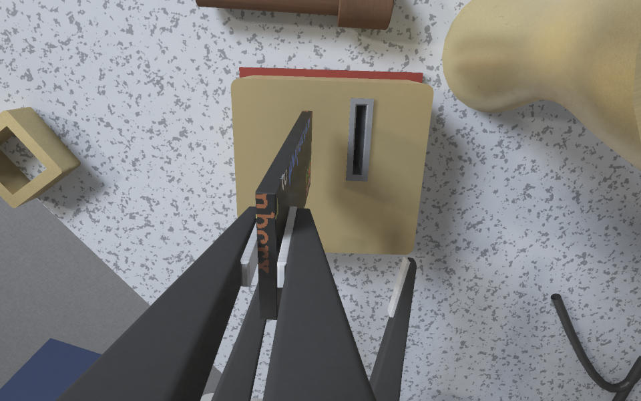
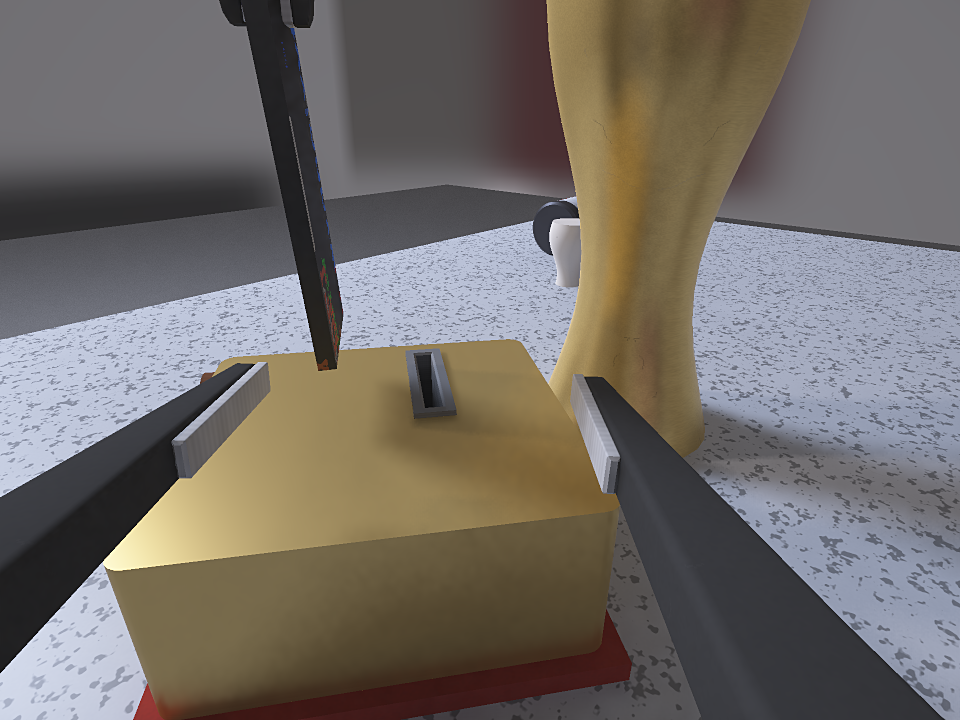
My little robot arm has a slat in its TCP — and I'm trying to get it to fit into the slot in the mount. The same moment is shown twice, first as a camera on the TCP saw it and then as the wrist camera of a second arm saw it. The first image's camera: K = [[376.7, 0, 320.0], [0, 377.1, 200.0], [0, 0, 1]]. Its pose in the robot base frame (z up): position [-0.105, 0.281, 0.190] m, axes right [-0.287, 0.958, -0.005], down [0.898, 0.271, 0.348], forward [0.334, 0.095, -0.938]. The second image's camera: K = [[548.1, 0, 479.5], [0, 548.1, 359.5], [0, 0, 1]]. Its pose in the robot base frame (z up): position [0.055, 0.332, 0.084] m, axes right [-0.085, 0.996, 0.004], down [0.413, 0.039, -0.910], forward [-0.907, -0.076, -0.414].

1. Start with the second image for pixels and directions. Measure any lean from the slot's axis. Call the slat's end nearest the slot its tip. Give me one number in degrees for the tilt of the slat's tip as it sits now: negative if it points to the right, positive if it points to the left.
-3°

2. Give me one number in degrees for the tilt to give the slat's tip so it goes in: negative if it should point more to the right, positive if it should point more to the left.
+3°

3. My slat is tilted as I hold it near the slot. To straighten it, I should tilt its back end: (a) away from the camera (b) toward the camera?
a

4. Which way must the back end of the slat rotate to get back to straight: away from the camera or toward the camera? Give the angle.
Away from the camera, 3°
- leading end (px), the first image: [306, 148]
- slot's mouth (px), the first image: [359, 141]
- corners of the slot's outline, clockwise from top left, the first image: [356, 105], [366, 105], [361, 175], [352, 175]
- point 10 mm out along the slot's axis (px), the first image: [361, 146]
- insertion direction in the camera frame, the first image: [0.01, -0.35, 0.94]
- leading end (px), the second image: [332, 340]
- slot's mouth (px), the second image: [428, 377]
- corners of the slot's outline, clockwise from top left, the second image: [415, 353], [430, 352], [443, 405], [425, 406]
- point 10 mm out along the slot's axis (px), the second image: [426, 342]
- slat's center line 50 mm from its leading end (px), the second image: [291, 124]
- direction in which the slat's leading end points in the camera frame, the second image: [0.04, 0.88, 0.48]
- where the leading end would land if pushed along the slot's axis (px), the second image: [337, 385]
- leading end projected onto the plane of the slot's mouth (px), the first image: [307, 142]
